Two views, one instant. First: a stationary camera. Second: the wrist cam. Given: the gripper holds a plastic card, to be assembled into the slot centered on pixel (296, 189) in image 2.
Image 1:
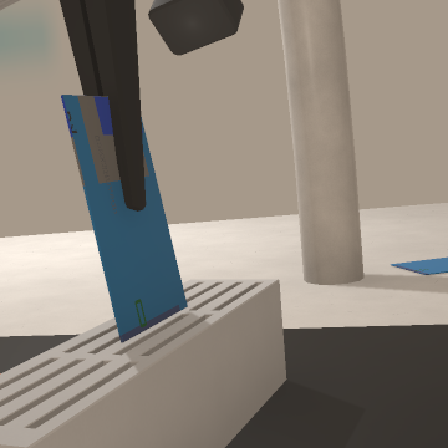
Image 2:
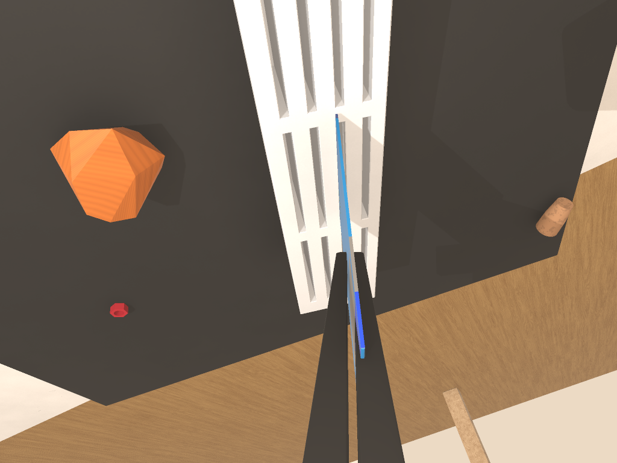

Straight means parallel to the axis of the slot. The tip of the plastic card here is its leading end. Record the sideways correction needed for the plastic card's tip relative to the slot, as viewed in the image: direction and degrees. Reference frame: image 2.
Left, 10°

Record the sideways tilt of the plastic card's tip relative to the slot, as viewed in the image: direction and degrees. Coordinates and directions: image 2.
Right, 10°

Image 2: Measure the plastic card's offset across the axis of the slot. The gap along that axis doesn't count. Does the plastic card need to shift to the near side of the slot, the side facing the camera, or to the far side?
far

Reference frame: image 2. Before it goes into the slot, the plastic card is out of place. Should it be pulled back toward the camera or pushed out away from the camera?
Pushed out

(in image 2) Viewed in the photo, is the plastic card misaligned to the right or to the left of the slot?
Right

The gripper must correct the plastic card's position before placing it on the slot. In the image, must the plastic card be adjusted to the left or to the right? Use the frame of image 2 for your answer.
To the left

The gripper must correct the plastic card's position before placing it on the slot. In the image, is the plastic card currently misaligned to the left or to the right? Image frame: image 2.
To the right
